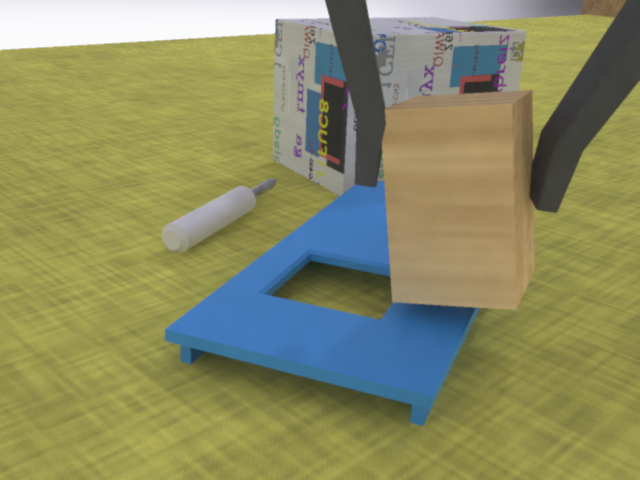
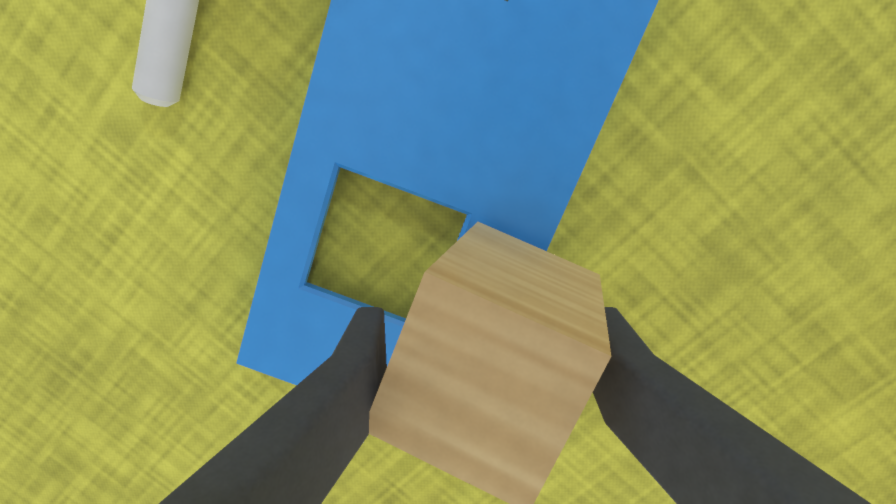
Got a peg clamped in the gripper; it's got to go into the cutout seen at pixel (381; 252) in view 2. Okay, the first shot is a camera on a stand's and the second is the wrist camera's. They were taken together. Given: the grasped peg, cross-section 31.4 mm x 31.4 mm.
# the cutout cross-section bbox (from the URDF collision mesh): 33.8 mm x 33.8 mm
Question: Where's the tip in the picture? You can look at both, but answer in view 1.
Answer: (466, 285)
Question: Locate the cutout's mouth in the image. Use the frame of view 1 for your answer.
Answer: (341, 281)
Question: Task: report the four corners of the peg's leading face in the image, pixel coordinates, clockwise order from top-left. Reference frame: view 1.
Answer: (425, 265), (534, 269), (516, 310), (392, 302)
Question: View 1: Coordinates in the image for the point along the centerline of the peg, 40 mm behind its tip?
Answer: (460, 136)
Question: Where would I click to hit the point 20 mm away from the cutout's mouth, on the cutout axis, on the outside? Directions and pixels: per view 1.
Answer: (345, 215)
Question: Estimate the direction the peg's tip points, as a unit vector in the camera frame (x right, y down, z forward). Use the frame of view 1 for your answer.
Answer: [0.09, 0.96, 0.26]
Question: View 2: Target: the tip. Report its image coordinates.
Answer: (512, 304)
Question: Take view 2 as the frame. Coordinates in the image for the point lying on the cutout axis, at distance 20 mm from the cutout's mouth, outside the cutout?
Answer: (363, 281)
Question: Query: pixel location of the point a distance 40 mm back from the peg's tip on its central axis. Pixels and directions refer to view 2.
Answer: (487, 372)
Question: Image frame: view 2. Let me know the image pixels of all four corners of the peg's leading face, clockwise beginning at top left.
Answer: (477, 221), (599, 274), (545, 384), (432, 331)
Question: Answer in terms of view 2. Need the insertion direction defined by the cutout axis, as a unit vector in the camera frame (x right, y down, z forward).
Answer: [0.09, -0.32, 0.94]
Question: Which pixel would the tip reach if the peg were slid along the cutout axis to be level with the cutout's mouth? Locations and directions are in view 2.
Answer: (511, 295)
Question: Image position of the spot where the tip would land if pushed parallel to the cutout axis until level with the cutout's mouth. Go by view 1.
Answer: (463, 304)
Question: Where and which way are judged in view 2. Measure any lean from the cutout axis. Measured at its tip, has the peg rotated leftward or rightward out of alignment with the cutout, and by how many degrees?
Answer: Rightward, 9°
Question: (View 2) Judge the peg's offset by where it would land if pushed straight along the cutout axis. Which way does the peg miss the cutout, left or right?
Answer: right
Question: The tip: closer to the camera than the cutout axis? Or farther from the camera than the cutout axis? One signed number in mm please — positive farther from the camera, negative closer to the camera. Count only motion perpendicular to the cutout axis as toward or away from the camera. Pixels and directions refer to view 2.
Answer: 2
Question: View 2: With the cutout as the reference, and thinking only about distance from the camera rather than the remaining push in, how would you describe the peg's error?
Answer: Further from the camera than the target
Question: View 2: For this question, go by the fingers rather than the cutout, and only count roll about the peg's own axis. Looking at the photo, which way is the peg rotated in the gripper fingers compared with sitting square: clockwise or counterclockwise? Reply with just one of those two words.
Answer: clockwise
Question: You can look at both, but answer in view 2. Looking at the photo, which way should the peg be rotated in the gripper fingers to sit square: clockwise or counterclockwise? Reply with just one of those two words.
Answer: counterclockwise
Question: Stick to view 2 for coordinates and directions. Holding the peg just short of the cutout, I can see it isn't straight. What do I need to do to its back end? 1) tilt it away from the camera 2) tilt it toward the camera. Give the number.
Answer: 1
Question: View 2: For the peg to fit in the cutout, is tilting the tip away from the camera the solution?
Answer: No
